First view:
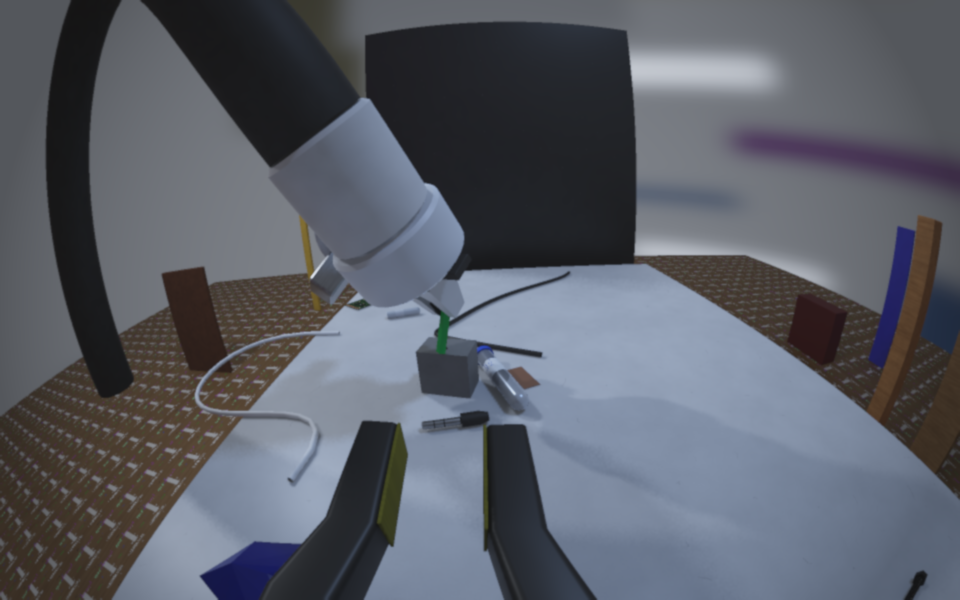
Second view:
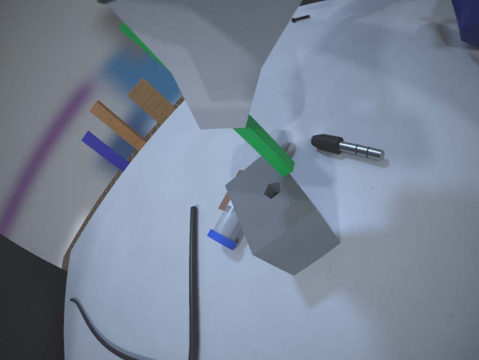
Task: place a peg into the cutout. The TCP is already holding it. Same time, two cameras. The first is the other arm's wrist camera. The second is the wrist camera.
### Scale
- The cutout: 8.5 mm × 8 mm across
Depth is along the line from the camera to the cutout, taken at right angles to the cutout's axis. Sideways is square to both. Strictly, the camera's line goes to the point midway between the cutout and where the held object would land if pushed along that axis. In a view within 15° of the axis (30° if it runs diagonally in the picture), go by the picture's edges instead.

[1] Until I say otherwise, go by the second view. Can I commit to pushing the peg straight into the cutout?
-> Not yet. Tilt the peg's back end 4.4° right and 10.8° towards the camera, pivoting on its tip. Twist it 21.8° counterclockwise, as seen from its back end. Shift the peg 11 mm left and 2 mm towards the camera. Then guide it straight in.
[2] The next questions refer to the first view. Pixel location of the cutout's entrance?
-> x=443, y=348
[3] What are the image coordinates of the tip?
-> x=441, y=351
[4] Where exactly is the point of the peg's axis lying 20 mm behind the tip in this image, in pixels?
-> x=444, y=329
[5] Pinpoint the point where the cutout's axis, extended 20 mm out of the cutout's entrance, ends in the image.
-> x=441, y=326
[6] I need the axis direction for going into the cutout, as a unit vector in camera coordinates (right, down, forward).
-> [0.05, 0.94, 0.33]
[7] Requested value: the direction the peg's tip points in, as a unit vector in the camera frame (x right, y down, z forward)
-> [-0.15, 0.95, 0.29]
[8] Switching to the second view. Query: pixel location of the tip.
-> x=287, y=168
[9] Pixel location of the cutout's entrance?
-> x=272, y=190
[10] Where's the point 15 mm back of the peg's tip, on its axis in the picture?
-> x=265, y=146
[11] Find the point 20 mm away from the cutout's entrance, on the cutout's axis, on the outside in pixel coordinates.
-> x=246, y=163
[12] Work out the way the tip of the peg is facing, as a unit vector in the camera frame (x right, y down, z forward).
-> [0.69, 0.57, 0.45]
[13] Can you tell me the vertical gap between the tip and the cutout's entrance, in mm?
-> 2
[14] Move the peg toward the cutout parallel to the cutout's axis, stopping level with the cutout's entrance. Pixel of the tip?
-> x=289, y=172
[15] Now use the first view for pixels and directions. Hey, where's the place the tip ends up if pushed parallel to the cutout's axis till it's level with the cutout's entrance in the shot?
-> x=441, y=354
